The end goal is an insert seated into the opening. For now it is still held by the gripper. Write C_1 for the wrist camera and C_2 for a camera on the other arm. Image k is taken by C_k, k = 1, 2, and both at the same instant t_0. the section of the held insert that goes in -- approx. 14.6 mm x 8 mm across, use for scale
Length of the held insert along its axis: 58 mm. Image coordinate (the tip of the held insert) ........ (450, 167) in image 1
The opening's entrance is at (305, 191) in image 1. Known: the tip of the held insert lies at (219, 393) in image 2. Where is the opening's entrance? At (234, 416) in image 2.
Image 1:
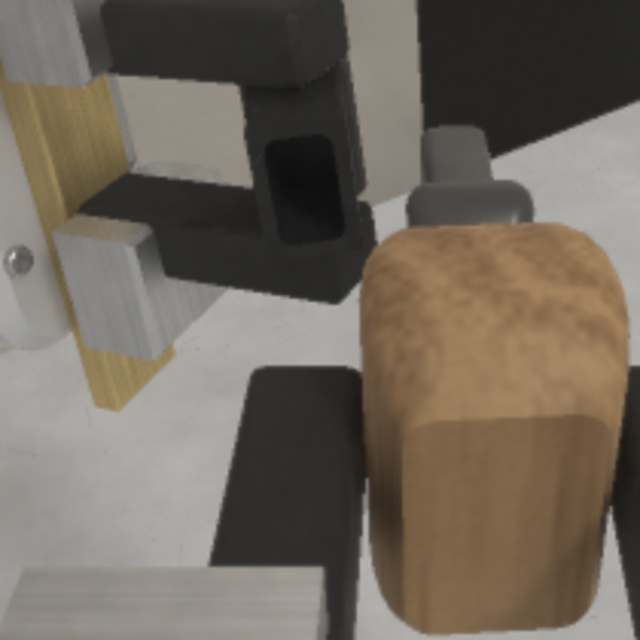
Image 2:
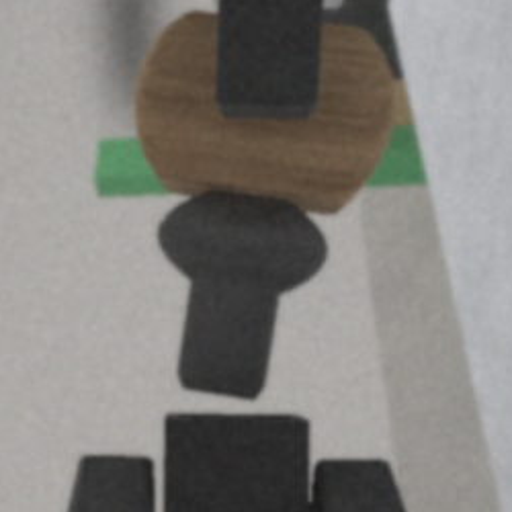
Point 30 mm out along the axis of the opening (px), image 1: (308, 315)
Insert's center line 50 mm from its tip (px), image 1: (492, 465)
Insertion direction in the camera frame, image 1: [-0.10, -0.46, 0.88]
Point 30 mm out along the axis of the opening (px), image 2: (237, 202)
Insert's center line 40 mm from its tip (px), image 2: (257, 150)
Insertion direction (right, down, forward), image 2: [-0.01, 1.00, -0.02]
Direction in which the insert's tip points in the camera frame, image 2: [-0.15, 0.99, 0.04]
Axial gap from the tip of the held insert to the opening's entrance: 2 mm
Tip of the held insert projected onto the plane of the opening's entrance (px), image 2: (219, 407)
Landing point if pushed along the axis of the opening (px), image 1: (448, 159)
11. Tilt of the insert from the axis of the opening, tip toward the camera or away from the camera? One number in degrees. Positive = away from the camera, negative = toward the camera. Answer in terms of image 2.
3
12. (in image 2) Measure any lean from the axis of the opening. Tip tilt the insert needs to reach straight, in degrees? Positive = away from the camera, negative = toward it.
-3°
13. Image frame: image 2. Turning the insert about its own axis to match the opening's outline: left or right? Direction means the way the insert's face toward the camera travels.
Right
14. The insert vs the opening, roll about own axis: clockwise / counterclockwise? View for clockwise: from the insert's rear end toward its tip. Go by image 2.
Clockwise
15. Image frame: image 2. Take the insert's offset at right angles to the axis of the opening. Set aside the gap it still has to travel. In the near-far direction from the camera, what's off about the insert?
It's too far from the camera.
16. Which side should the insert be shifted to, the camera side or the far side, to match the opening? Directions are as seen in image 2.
The camera side, 19 mm.
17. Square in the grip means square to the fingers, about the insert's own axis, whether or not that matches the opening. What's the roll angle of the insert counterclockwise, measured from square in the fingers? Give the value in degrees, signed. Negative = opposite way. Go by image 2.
0
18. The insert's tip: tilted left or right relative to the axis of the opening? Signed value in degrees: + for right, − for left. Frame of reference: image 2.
-8
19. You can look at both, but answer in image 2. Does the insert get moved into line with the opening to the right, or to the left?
right
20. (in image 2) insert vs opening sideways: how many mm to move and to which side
2 mm, right
